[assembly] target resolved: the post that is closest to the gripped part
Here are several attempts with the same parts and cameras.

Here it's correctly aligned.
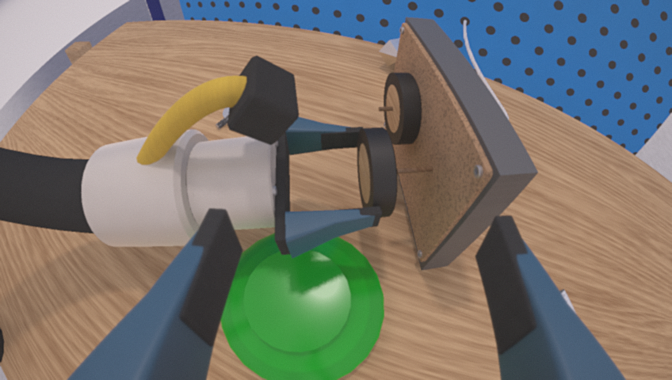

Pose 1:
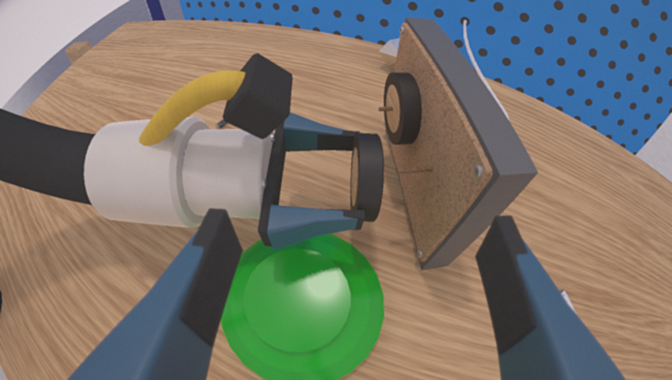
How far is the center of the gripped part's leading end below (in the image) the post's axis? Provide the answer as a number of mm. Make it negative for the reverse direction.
3.1
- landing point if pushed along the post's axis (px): (395, 176)

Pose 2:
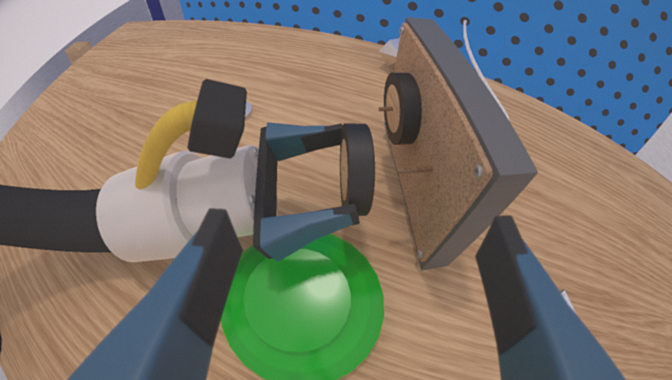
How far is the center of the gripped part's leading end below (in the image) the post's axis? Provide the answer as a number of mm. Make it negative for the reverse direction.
-2.2
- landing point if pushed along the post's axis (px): (398, 167)

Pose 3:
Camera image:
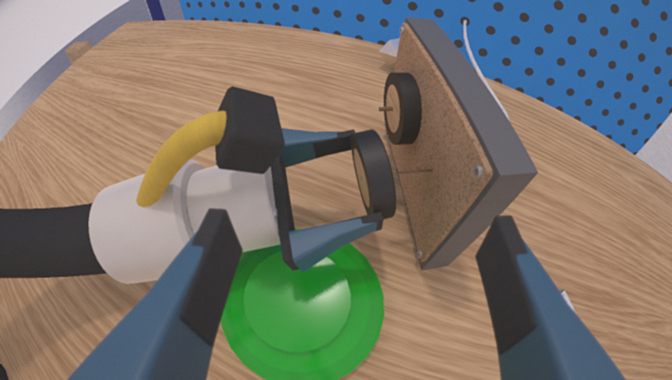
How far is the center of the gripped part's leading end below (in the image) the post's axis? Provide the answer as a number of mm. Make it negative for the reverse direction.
0.6
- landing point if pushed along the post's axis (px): (397, 172)
